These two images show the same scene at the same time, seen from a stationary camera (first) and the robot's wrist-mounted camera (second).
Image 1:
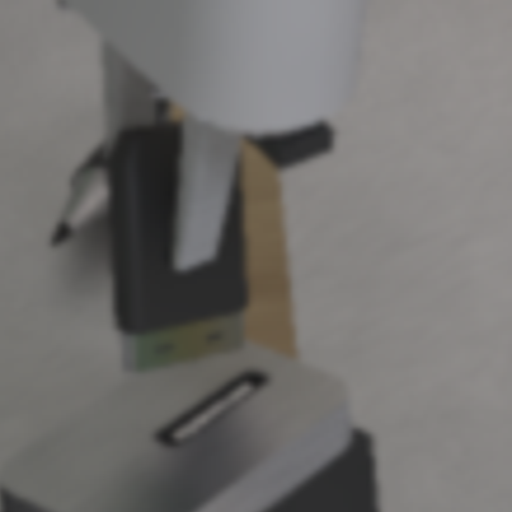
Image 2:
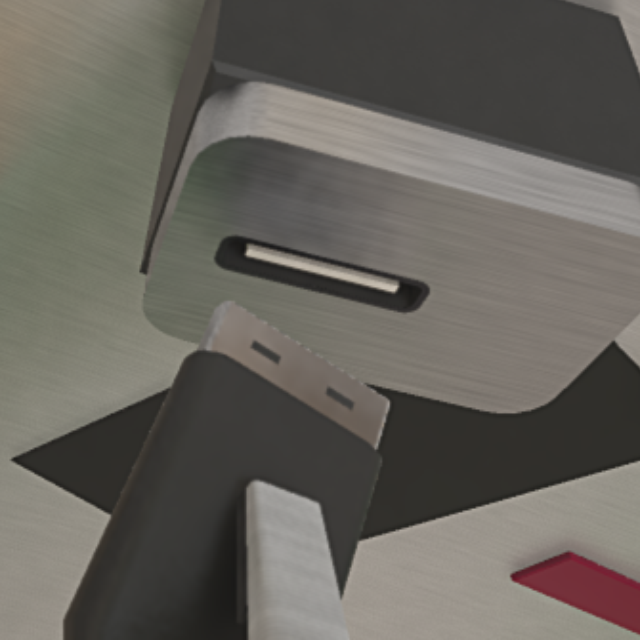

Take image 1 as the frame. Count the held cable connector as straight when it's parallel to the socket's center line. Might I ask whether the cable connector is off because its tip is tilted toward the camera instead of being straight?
Yes
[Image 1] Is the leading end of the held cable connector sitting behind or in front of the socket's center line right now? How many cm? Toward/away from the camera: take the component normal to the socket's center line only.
Behind, 0.53 cm
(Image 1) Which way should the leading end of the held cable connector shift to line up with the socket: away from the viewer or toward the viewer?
Toward
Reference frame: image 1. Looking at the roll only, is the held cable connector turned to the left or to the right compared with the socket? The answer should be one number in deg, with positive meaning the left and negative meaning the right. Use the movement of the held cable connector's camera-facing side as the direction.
14
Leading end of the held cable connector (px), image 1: (184, 359)
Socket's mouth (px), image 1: (212, 407)
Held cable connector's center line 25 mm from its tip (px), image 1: (178, 243)
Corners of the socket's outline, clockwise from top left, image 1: (155, 436), (249, 371), (268, 378), (174, 445)
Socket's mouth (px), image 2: (322, 275)
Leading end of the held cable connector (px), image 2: (303, 355)
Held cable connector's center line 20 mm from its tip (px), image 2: (255, 484)
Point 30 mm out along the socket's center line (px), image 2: (320, 466)
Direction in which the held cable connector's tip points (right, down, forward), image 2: [0.36, -0.73, 0.58]
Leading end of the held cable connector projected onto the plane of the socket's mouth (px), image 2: (305, 303)
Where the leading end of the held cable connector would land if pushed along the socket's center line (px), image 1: (189, 396)
